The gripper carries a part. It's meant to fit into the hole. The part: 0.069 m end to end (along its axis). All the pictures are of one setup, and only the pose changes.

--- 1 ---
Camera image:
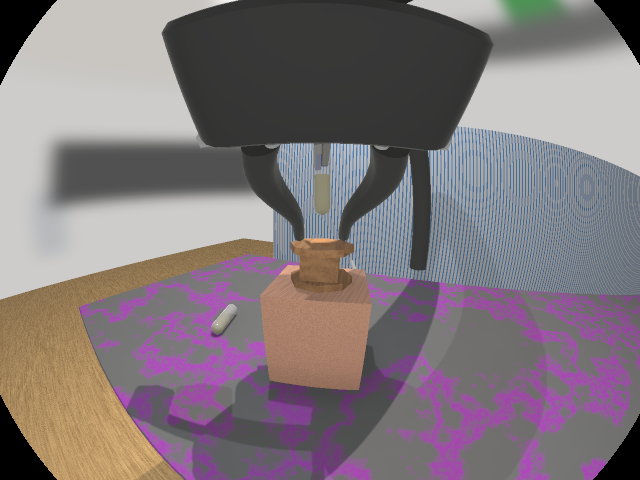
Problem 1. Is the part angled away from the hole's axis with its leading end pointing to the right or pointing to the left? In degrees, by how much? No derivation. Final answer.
Right, 2°
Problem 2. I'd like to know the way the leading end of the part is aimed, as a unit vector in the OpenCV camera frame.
[0.01, 1.00, 0.02]

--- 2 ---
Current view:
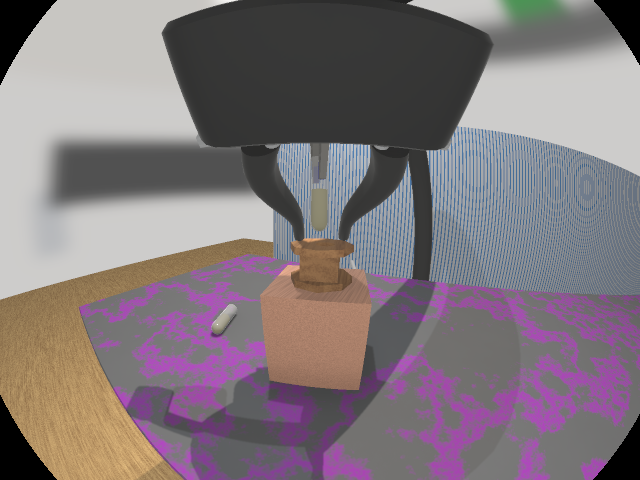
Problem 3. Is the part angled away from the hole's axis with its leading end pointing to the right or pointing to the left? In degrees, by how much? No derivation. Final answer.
Right, 1°
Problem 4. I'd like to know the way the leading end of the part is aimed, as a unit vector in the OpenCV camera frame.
[-0.01, 1.00, 0.09]

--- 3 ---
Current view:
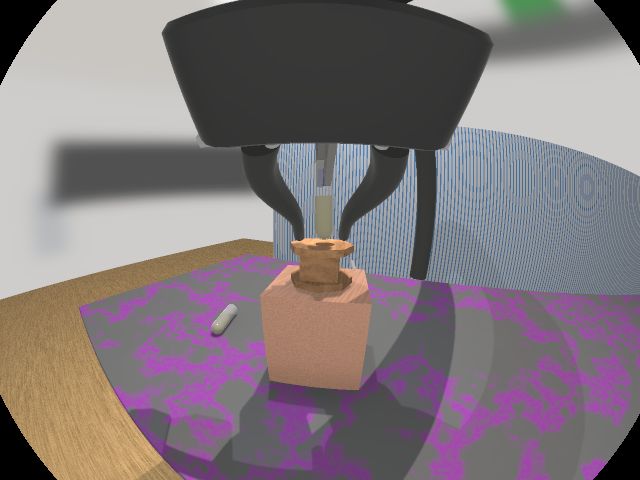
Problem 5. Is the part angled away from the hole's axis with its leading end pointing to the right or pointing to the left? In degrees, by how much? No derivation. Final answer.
Right, 2°
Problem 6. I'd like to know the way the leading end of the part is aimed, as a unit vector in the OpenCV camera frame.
[0.01, 0.98, 0.18]

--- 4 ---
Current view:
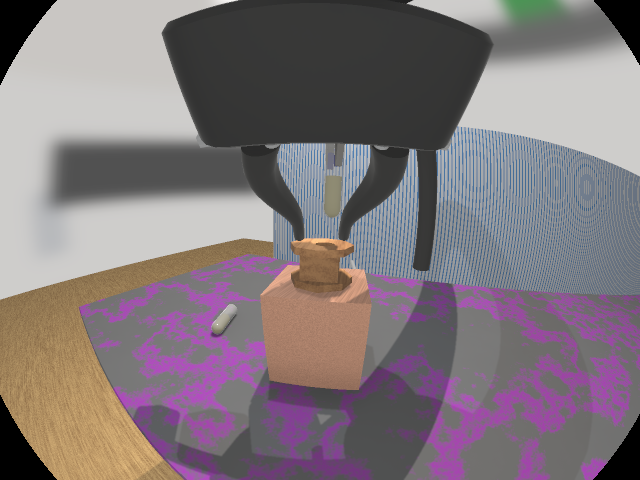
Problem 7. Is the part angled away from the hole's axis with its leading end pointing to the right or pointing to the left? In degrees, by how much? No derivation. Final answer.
Left, 1°
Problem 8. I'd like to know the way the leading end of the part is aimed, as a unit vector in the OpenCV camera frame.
[-0.05, 0.98, 0.17]

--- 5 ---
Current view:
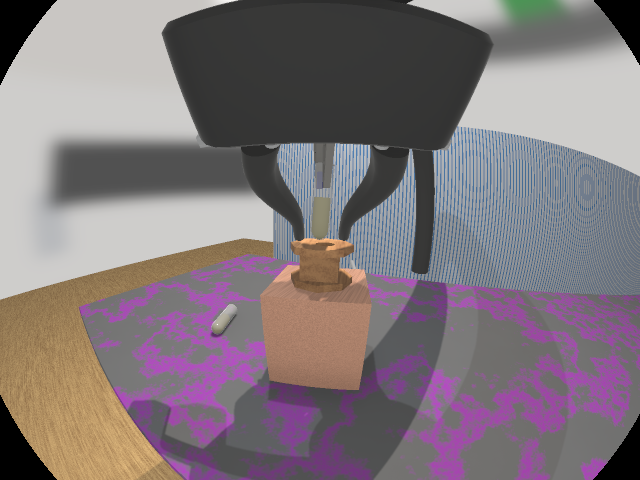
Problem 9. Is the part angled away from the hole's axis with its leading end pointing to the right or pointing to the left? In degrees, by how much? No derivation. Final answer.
Left, 3°
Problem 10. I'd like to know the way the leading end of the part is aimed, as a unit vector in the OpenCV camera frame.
[-0.08, 0.98, 0.15]

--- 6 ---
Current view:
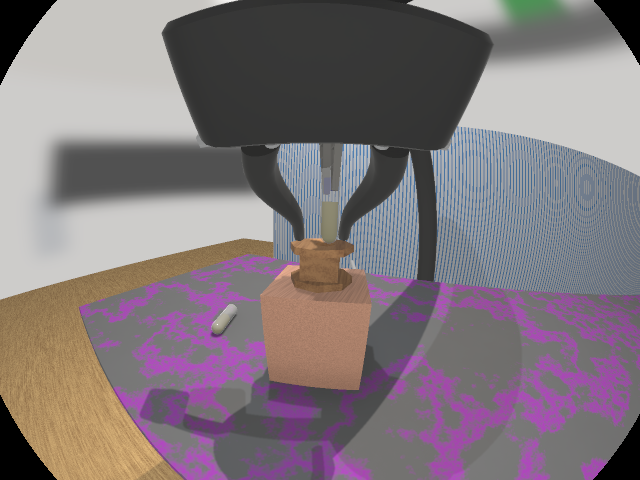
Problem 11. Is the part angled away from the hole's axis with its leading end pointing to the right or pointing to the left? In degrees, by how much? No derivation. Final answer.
0°
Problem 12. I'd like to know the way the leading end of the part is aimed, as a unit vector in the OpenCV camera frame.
[-0.03, 0.98, 0.18]
